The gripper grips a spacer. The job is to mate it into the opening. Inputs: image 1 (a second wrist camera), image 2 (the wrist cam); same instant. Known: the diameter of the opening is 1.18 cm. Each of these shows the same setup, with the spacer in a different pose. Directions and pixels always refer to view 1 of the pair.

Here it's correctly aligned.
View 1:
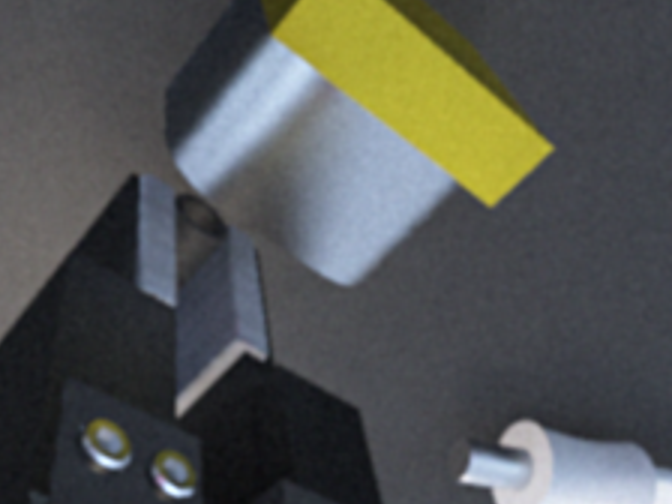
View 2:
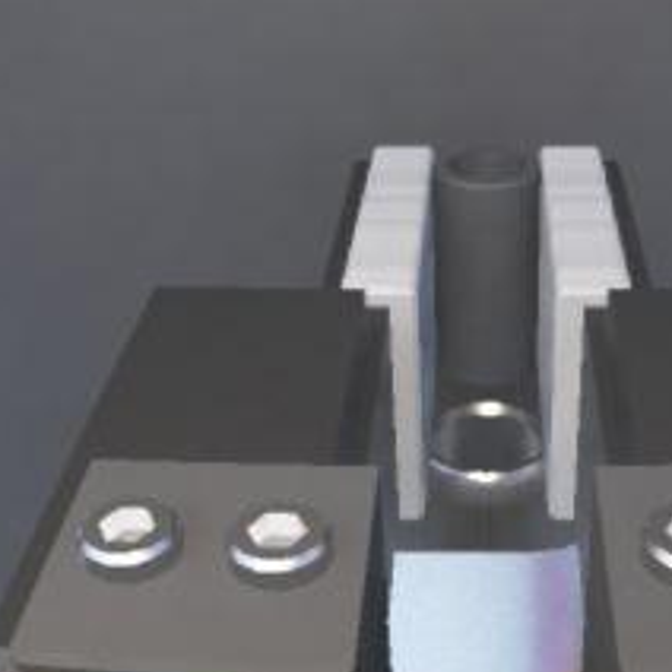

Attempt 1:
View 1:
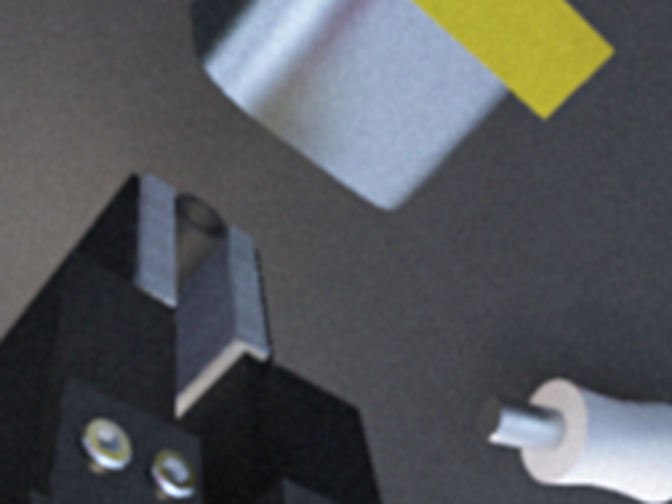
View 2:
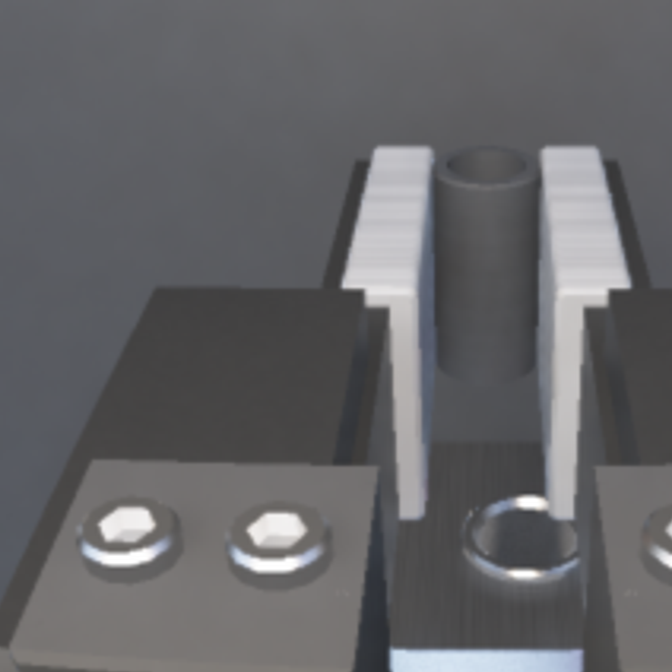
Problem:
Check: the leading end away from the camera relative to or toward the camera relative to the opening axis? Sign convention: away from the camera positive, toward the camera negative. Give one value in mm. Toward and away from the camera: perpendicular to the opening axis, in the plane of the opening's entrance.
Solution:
2.0
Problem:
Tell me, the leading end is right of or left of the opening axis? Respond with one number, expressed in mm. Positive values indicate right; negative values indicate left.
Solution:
4.7
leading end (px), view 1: (202, 216)
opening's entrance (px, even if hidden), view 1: (270, 93)

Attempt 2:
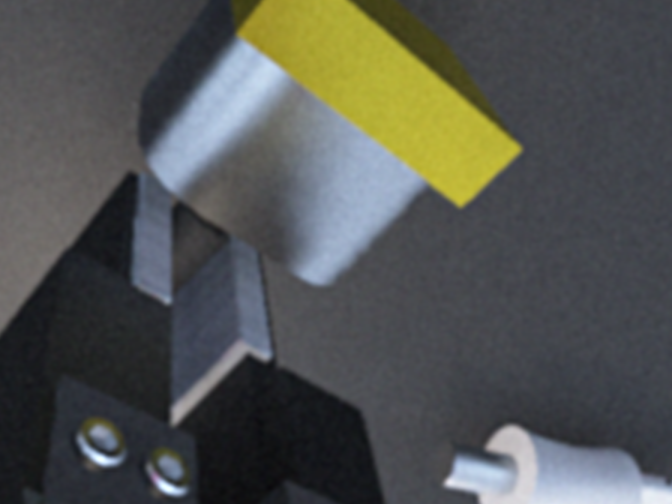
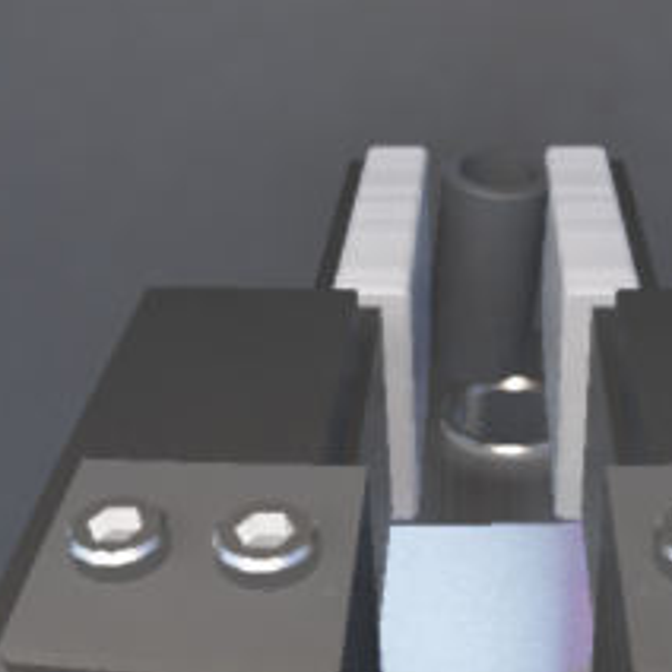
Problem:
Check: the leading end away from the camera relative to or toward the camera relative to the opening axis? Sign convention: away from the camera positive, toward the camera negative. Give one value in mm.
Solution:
1.2
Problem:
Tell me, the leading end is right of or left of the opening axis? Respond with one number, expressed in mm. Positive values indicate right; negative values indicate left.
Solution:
3.9
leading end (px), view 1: (208, 216)
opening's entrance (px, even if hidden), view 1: (215, 173)

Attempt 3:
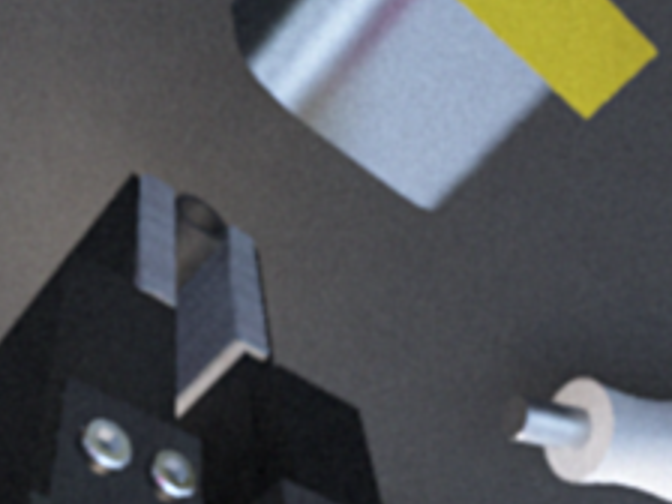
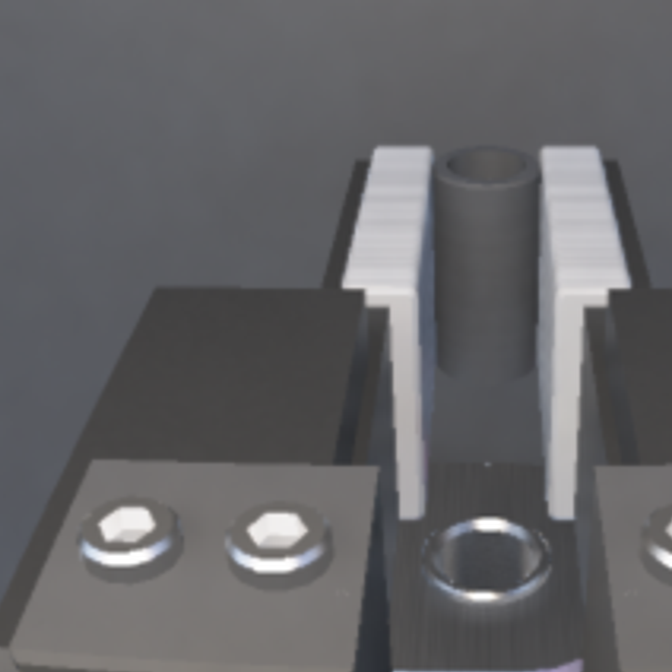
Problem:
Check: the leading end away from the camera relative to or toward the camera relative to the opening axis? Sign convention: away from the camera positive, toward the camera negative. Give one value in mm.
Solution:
0.0
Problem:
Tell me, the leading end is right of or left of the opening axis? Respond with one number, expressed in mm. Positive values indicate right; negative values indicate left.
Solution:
-0.1
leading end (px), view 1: (202, 216)
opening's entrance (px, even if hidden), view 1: (308, 93)
